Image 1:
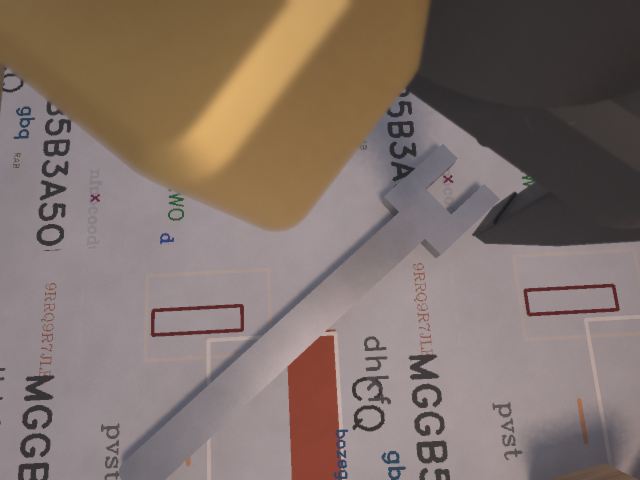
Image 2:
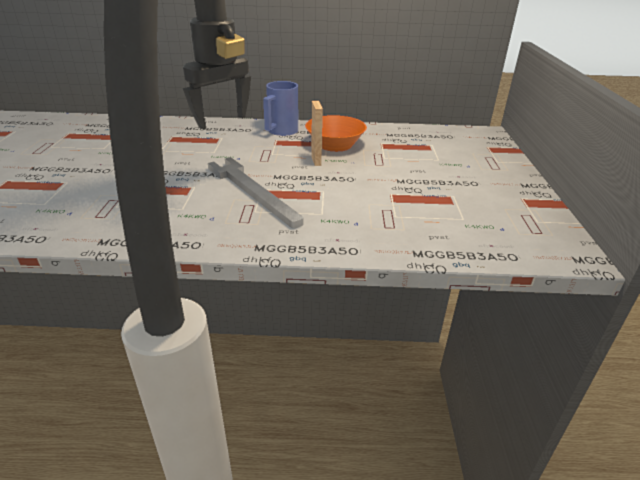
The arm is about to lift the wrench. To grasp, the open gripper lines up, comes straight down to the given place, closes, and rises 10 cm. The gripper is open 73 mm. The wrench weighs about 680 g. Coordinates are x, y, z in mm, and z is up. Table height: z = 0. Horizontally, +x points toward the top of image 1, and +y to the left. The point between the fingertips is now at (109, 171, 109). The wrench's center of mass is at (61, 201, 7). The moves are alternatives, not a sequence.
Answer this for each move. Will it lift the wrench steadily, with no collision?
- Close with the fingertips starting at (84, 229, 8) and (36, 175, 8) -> Yes
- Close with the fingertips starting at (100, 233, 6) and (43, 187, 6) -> Yes
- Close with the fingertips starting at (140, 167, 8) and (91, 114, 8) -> No
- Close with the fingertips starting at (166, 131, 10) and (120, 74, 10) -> No
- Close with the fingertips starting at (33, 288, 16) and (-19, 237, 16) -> No
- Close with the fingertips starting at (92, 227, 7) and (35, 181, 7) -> Yes
